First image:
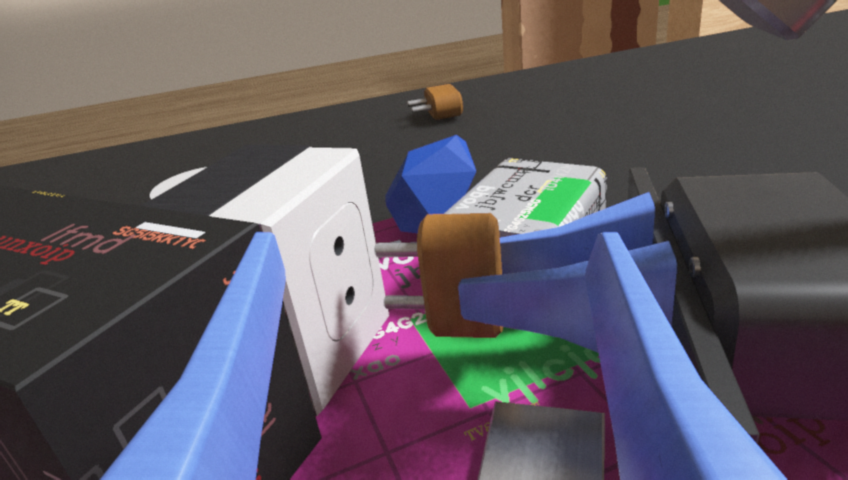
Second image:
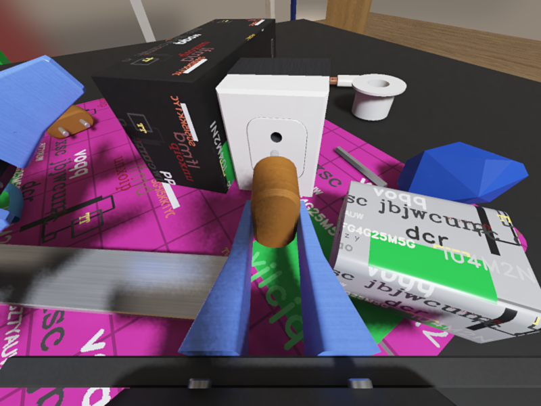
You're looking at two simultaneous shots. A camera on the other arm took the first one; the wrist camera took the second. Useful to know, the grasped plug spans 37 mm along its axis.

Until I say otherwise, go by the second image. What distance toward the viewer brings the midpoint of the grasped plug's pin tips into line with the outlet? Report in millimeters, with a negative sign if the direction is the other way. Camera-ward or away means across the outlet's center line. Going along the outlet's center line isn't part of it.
0.8
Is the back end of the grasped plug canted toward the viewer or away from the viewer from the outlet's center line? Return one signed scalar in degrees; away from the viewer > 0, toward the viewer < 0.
-3
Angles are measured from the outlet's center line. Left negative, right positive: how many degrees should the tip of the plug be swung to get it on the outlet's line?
11°
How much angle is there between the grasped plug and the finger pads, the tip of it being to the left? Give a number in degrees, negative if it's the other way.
0
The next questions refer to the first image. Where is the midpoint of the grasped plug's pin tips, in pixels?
(380, 277)
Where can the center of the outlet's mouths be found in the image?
(344, 271)
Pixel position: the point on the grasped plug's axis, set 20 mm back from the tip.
(442, 276)
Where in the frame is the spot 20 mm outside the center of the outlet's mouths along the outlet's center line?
(401, 278)
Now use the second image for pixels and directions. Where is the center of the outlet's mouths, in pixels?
(276, 152)
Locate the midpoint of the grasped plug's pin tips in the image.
(274, 167)
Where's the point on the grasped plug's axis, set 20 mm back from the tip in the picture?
(274, 195)
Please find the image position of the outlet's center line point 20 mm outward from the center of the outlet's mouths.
(269, 176)
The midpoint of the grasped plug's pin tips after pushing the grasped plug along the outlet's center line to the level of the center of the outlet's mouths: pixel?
(278, 154)
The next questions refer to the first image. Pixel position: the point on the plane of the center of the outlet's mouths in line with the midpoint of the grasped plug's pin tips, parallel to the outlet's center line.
(346, 272)
